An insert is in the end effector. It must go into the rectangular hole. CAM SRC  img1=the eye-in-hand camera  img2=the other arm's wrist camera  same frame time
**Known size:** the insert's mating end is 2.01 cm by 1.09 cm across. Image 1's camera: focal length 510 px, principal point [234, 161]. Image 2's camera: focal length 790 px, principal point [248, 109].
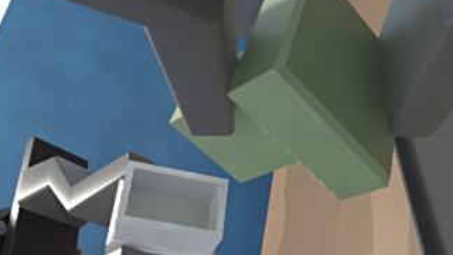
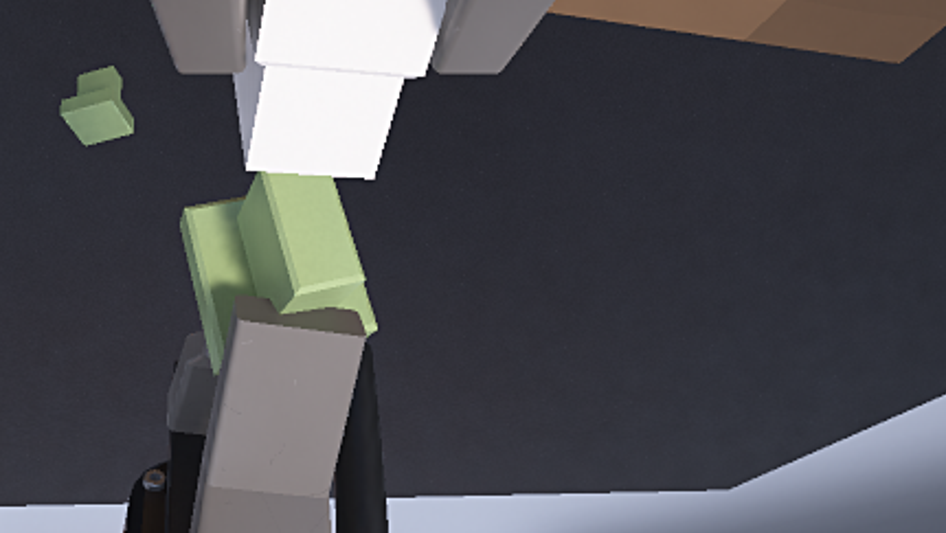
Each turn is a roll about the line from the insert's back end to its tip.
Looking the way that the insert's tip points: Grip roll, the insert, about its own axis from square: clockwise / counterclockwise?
Clockwise
